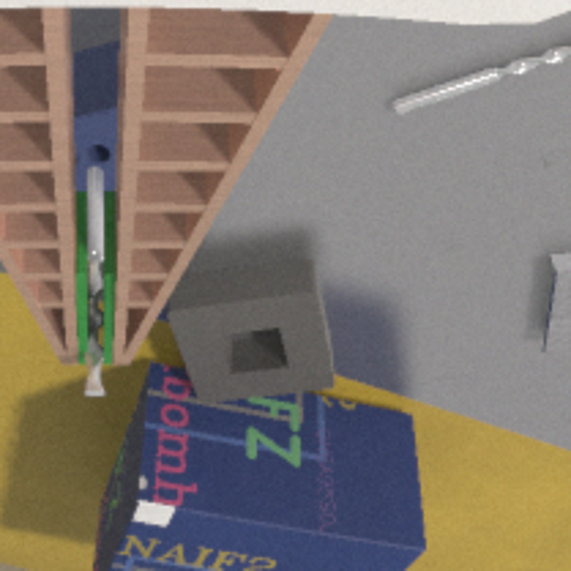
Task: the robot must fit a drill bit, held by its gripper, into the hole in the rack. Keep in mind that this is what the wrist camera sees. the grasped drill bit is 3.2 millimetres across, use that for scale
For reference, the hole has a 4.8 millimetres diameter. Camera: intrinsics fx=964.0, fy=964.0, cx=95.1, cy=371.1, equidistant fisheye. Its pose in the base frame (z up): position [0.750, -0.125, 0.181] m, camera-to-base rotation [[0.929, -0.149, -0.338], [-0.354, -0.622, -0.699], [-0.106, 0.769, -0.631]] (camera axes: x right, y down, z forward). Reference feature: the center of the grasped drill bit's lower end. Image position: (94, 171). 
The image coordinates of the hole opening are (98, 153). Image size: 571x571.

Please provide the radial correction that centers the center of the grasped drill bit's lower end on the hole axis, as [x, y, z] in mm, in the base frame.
[-0.2, -0.5, 0.0]

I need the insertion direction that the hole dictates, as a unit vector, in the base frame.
[0.00, 0.00, -1.00]

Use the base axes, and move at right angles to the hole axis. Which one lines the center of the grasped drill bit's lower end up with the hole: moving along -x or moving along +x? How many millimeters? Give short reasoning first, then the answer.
Move right ≈ 0.1 mm, along [0.88, -0.48, 0.00]
Move to the far side ≈ 0.6 mm, along [-0.48, -0.88, 0.00]
x: 0.1 × 0.88 + 0.6 × -0.48 = -0.2 mm
Final answer: -x, 0.2 mm

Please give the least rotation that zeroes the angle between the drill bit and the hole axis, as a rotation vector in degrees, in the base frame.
[-2, -6, 0]

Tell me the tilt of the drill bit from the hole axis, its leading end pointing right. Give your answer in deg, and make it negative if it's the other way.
-6

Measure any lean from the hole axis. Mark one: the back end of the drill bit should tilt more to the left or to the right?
left

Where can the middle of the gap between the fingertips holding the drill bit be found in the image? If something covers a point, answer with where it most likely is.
(95, 326)

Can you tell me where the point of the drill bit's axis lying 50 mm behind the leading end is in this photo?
(94, 367)

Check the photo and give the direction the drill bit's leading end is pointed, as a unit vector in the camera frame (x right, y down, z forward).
[0.00, -0.77, 0.64]

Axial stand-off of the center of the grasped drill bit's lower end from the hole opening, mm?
6.6 mm

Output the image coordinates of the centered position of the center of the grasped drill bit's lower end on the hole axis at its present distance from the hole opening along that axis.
(95, 174)

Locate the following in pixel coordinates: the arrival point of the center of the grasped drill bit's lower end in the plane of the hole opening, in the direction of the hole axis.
(98, 151)

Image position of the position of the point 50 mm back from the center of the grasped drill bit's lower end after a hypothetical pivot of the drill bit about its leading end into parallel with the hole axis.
(61, 367)
